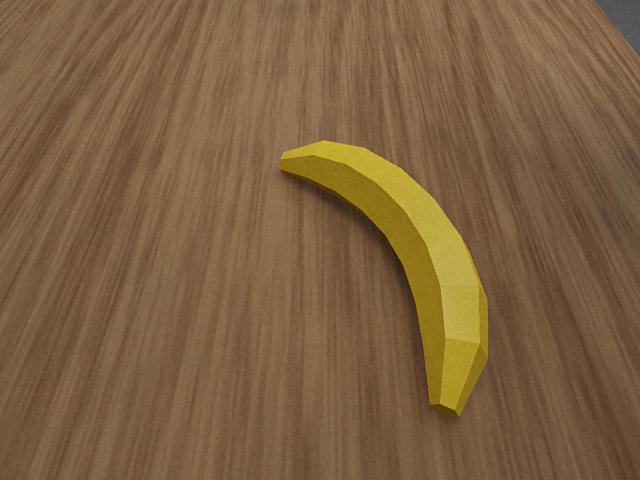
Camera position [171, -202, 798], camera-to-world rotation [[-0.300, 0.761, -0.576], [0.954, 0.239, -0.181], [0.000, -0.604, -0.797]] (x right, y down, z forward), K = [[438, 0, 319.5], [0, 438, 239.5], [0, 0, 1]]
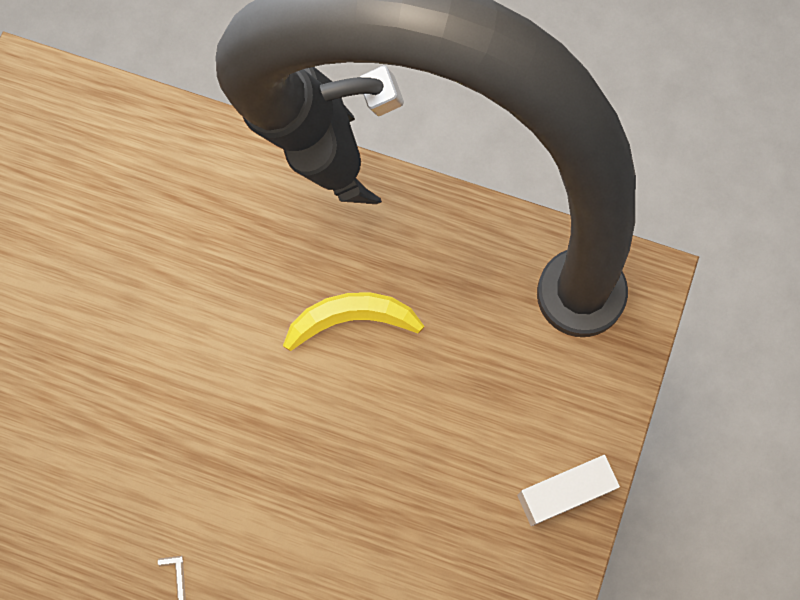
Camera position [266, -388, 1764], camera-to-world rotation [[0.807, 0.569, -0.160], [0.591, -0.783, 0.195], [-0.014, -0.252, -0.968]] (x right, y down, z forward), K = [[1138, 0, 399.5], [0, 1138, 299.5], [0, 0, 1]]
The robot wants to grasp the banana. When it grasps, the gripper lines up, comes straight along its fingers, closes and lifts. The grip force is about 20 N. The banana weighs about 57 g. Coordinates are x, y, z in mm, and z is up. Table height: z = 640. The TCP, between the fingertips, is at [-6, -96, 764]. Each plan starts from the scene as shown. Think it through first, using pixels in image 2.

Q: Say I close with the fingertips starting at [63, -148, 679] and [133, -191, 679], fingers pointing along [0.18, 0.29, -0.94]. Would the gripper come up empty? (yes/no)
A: Open fingertips: [393, 269] and [425, 344]
Their height above the table: 39 mm
Way in: clear.
Between the pads: nothing. They close 32 mm short of it.
Answer: yes

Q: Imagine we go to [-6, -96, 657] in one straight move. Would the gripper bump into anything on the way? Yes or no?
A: Path of the gripper's tip: [365, 159] to [369, 198]
Height above the table: 124 mm to 17 mm
Nothing is in the way.
Answer: No

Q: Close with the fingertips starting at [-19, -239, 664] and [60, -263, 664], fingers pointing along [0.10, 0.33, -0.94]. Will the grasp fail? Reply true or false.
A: Open fingertips: [274, 297] and [321, 362]
Their height above the table: 24 mm
Way in: clear.
Between the pads: nothing. They close 4 mm short of it.
Answer: true

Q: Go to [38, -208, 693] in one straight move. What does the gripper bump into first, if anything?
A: Path of the gripper's tip: [365, 159] to [335, 298]
Height above the table: 124 mm to 53 mm
Nothing is in the way.
Answer: Nothing

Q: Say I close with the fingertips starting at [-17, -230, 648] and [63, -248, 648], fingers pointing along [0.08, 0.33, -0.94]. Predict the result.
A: Open fingertips: [283, 295] and [334, 355]
Their height above the table: 8 mm
Way in: clear.
The fingers overlap it by 14 mm from their tips.
Width at the pads: 25 mm
Once gripped, the pads press on it about 5° from head-on.
Weight: about 57 g
Center of mass: [350, 314]
The pads can hold that.
Answer: It's held firmly, and lifts cleanly.

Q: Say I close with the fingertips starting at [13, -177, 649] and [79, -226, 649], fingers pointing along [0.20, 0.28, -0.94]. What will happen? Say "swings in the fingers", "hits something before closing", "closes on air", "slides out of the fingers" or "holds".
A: Open fingertips: [337, 271] and [360, 346]
Their height above the table: 9 mm
Way in: clear.
The fingers overlap it by 18 mm from their tips.
Width at the pads: 28 mm
Once gripped, the pads press on it about 10° from head-on.
Weight: about 57 g
Center of mass: [350, 314]
The pads can hold that.
Answer: holds
